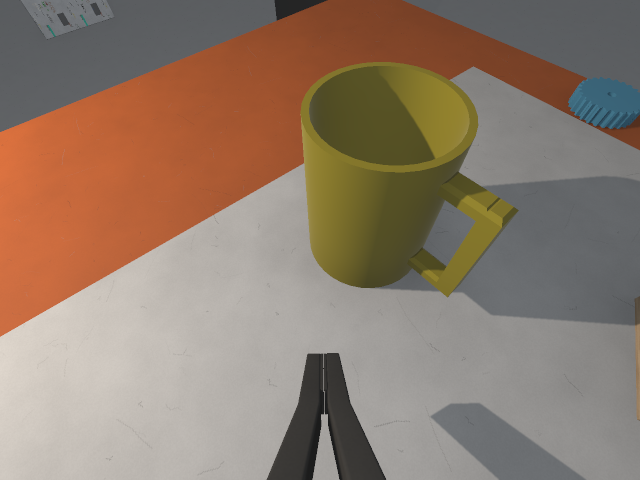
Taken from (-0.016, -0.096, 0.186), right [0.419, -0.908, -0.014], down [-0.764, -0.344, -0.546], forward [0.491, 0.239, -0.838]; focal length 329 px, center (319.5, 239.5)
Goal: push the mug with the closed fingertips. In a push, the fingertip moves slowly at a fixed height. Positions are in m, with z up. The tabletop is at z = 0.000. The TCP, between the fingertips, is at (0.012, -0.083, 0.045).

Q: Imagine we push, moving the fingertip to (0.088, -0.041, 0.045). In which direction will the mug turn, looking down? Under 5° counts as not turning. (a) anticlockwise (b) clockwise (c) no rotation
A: b

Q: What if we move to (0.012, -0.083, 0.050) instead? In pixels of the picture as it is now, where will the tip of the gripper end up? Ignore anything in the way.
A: (323, 361)

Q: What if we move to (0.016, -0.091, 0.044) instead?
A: (345, 363)

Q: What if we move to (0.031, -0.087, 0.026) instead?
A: (348, 339)
